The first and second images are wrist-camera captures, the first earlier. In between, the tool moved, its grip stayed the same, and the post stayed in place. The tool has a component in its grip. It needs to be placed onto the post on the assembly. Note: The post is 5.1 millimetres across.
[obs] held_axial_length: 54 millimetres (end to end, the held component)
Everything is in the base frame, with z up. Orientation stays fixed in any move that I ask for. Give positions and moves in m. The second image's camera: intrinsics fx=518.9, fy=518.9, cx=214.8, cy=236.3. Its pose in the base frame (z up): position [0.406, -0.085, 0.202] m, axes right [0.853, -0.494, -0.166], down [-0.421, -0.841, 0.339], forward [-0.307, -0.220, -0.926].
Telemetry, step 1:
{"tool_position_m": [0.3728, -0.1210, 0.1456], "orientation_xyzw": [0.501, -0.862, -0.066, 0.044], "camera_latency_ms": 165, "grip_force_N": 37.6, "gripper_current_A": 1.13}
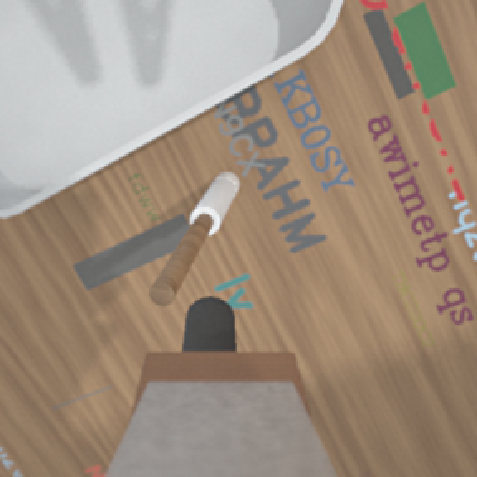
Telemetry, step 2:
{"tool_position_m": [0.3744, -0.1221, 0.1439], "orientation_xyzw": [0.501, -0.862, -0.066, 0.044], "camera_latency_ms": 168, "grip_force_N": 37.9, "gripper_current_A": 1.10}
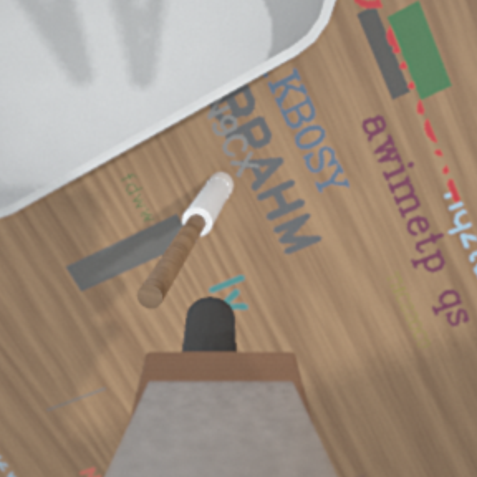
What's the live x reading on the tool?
0.3744 m
